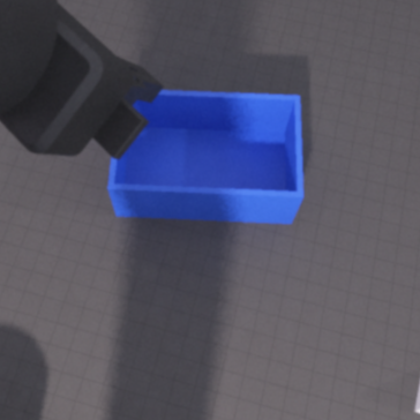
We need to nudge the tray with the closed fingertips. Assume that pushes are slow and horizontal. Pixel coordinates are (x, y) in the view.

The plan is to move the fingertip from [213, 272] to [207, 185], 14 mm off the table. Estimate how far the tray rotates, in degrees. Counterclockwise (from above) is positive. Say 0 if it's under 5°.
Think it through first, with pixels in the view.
In the view, it goes mostly up.
The center of mass is at [206, 160]. Projected to the push's height, it's at [205, 164].
The push's line passes through the center of mass.
Pushing up, through the center of mass, slides it with almost no turn.
Answer: 0
